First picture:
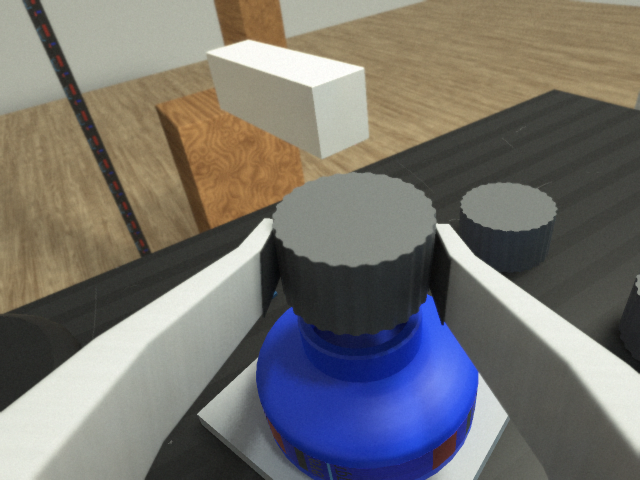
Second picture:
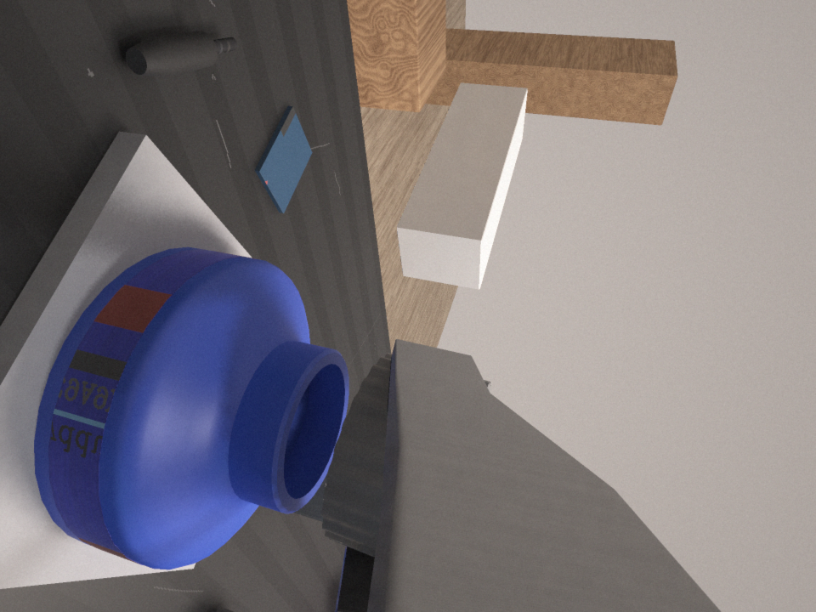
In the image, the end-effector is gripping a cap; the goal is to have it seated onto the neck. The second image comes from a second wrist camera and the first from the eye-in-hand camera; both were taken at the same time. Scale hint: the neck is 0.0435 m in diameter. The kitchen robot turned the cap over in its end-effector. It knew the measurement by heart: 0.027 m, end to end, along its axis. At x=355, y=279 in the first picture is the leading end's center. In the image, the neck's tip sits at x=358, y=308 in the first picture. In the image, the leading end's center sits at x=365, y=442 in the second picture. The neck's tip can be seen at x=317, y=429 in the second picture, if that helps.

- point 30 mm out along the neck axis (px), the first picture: x=350, y=239
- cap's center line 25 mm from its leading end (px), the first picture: x=353, y=217
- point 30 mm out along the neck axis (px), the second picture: x=426, y=458
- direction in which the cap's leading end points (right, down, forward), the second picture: [-0.94, -0.24, 0.25]
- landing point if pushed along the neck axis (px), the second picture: x=317, y=430
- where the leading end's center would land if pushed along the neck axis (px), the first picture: x=358, y=308

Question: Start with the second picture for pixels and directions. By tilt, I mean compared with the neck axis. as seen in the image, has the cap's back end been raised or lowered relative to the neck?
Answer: it's been lowered.

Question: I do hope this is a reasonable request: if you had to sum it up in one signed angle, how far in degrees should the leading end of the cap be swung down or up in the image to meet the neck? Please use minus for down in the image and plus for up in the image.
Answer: -3°

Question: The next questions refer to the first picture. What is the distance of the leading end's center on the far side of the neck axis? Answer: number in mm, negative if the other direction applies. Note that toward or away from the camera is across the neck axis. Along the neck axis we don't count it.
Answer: -0.2
